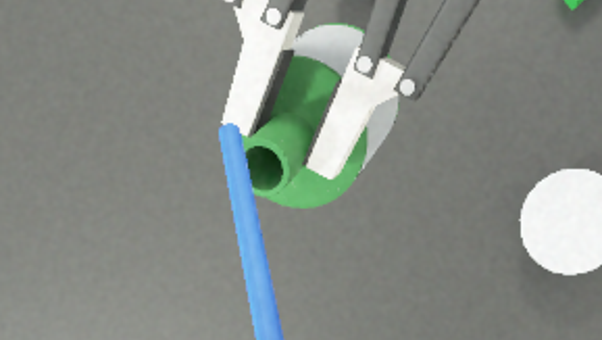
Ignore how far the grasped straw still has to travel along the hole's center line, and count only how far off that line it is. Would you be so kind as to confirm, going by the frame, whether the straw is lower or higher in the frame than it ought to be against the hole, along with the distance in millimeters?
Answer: Higher, 12.6 mm

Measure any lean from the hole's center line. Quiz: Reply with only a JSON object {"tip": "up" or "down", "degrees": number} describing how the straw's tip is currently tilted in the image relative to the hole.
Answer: {"tip": "up", "degrees": 17}

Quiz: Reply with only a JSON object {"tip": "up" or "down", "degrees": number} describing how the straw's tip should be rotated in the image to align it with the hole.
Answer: {"tip": "down", "degrees": 17}

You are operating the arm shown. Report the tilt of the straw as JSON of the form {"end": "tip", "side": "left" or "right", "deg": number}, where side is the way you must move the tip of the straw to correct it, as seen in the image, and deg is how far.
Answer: {"end": "tip", "side": "right", "deg": 25}

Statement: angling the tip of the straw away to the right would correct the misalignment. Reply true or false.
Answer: true

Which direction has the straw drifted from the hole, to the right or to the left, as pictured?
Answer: It has drifted to the left.
